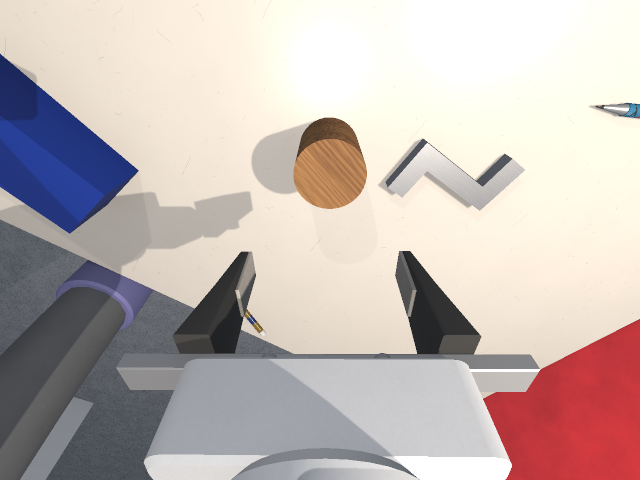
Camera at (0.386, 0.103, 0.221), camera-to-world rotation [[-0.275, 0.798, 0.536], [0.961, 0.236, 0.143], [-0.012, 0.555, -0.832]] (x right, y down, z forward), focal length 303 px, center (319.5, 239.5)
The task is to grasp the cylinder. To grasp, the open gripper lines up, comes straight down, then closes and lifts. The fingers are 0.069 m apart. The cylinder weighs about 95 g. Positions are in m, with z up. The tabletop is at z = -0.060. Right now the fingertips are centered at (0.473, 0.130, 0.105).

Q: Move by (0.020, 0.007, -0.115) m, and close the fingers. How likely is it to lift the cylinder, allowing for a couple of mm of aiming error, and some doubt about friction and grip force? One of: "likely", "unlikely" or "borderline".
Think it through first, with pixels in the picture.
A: Open fingertips: (285, 198) and (367, 197)
Their height above the table: 0.050 m
Way in: clear.
The fingers overlap it by 0.019 m from their tips.
They meet a corner or a slope.
That's too steep for friction to hold.
Answer: unlikely
